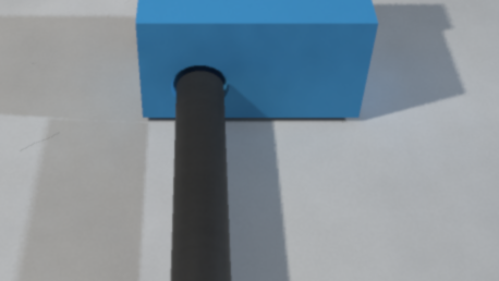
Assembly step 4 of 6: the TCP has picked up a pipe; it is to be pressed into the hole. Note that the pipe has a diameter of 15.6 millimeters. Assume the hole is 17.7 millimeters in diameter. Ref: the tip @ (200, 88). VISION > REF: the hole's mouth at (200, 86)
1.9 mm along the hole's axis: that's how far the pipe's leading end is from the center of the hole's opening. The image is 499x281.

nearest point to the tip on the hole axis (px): (199, 90)
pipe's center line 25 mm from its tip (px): (200, 146)
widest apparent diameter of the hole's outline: 53 px
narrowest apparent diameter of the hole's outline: 38 px
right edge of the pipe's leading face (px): (223, 88)
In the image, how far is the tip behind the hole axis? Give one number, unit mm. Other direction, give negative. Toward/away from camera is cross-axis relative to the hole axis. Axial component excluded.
-1.0
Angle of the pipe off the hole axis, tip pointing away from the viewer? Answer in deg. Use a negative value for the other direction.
-0.1
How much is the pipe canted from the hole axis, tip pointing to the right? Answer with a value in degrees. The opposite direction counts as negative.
-0.3
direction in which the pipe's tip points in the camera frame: [0.00, -0.67, 0.74]
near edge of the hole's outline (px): (200, 66)
